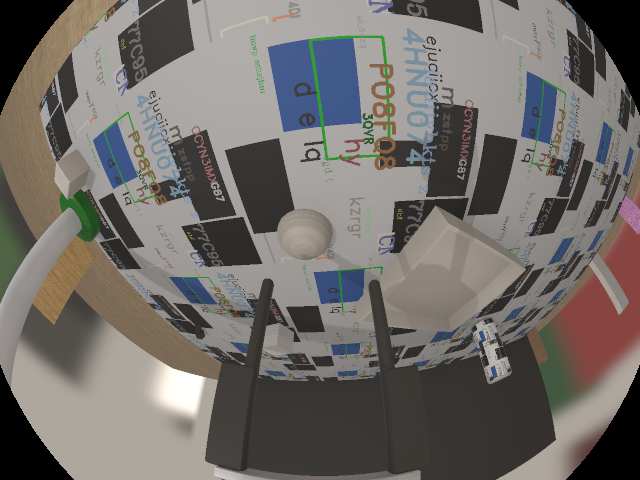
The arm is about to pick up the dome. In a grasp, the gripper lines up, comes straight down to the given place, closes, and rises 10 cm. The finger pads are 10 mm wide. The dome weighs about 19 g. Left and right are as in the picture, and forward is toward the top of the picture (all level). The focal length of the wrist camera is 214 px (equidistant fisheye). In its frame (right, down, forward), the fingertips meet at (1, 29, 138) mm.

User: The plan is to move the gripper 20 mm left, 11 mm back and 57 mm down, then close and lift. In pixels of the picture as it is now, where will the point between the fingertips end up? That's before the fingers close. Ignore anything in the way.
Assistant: (299, 239)

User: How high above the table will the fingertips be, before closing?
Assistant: 7 mm

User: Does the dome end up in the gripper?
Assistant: Yes.

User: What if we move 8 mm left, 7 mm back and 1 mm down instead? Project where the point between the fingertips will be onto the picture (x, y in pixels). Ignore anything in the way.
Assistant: (309, 289)

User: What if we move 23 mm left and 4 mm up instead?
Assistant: (285, 287)

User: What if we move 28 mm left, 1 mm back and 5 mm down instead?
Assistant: (280, 277)
